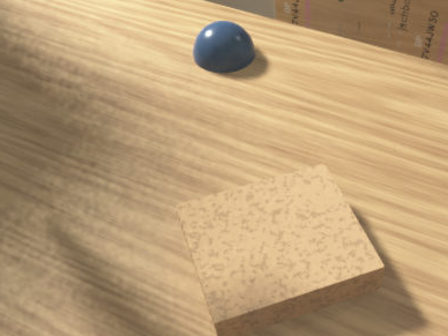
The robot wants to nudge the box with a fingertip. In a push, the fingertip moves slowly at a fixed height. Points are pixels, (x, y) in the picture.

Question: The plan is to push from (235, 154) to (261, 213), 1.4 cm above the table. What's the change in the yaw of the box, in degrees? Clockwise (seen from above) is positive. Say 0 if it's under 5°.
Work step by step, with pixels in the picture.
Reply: In the picture, it goes mostly down.
The center of mass is at (276, 246).
The push's line passes through the center of mass.
Pushing down, through the center of mass, slides it with almost no turn.
Answer: 0
